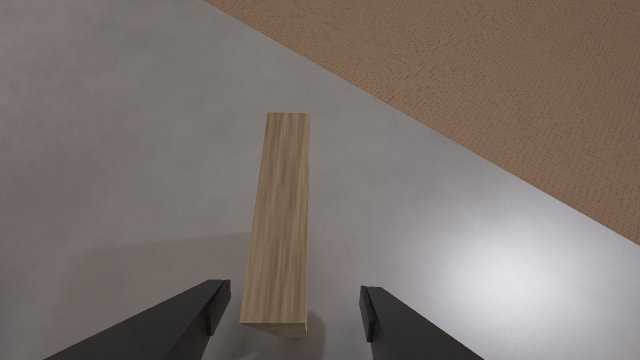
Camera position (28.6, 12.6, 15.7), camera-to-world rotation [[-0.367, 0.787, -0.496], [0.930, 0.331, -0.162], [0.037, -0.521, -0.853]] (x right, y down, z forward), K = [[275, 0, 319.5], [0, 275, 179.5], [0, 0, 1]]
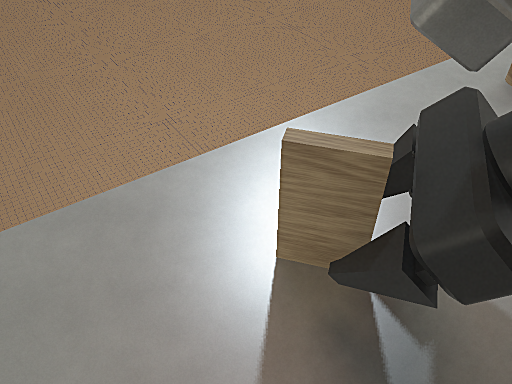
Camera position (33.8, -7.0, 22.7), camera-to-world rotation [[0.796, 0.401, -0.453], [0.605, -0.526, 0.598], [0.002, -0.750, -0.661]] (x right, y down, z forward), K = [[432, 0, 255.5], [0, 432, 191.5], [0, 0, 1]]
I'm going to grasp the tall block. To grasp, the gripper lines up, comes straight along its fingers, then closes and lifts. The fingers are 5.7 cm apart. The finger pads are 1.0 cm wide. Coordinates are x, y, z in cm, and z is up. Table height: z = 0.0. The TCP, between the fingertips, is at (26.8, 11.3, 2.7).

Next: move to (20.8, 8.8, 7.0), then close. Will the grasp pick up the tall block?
Yes
